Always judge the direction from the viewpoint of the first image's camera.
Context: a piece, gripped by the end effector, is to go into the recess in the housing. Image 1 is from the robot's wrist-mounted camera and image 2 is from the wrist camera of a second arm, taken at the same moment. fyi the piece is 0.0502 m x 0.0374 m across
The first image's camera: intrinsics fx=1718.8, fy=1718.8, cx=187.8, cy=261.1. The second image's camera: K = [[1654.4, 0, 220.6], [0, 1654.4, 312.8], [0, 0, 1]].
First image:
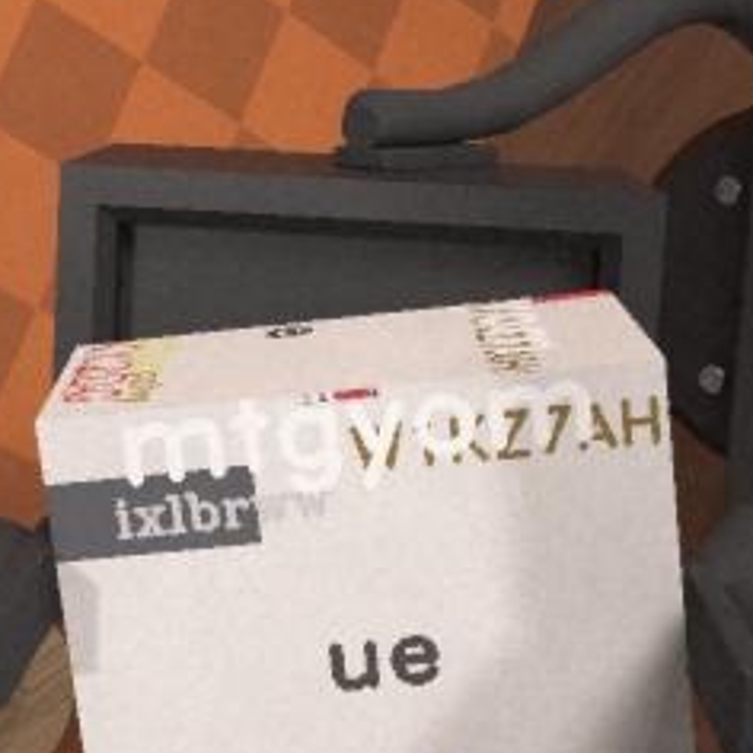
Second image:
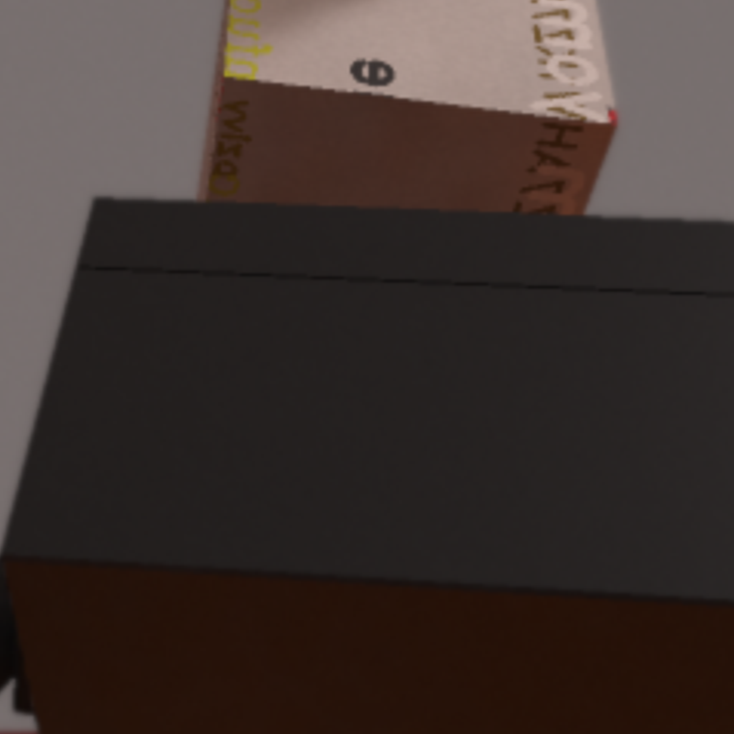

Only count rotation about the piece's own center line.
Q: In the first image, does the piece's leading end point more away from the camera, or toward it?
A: away
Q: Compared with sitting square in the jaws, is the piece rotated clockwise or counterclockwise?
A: counterclockwise
